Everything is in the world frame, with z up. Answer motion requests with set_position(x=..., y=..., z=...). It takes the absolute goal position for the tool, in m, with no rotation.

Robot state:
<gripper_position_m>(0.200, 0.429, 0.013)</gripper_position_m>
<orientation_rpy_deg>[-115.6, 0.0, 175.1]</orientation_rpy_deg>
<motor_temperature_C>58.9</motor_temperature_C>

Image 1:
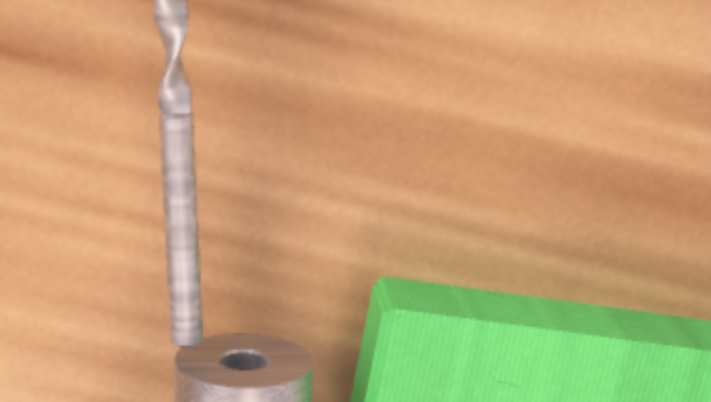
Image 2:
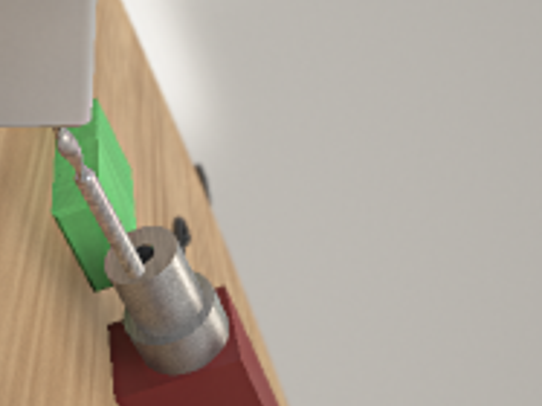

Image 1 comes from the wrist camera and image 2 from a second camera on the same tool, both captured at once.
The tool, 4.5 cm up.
set_position(x=0.200, y=0.429, z=0.058)
